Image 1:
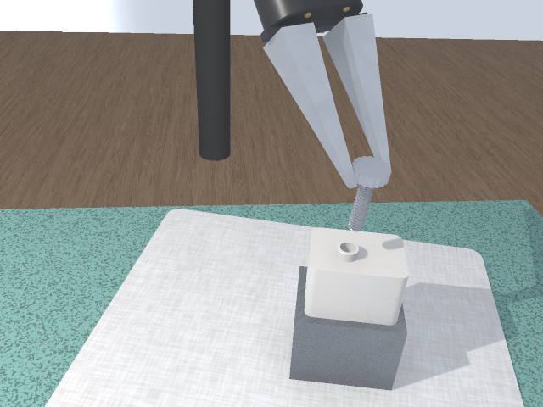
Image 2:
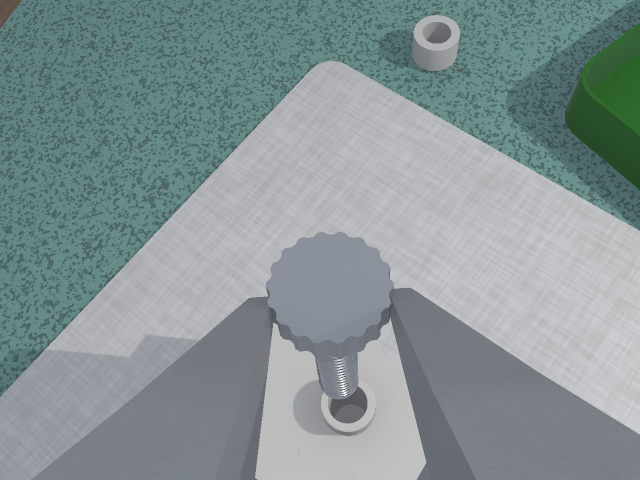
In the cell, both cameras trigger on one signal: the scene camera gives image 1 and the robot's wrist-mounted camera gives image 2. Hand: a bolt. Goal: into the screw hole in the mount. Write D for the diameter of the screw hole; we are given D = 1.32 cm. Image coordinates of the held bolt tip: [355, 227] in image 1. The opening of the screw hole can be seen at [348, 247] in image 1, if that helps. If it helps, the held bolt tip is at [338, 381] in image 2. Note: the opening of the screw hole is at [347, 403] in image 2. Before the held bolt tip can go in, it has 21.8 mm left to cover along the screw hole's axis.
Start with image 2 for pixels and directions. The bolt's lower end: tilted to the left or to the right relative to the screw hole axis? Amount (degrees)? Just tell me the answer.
1 degree left
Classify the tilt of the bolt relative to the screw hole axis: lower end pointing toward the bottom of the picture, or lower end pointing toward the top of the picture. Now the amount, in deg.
8 degrees down
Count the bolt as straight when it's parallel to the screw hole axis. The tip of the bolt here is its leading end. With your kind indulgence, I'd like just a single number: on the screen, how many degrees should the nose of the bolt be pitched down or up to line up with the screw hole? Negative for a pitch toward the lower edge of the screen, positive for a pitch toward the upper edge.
+8°
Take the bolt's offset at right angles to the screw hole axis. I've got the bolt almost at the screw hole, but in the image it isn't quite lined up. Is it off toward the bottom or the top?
top
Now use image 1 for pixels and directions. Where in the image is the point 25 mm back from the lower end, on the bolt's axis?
[361, 203]
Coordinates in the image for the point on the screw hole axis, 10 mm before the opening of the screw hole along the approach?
[349, 237]
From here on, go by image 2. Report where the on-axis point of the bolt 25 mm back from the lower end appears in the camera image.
[335, 347]
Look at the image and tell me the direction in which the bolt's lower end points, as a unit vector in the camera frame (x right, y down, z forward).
[0.06, 0.54, 0.84]
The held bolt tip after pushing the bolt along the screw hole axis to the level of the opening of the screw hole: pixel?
[342, 396]
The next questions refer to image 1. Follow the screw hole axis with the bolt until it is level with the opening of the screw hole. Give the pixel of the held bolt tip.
[351, 248]
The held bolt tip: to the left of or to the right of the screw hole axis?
Right
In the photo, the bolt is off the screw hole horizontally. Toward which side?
The right side
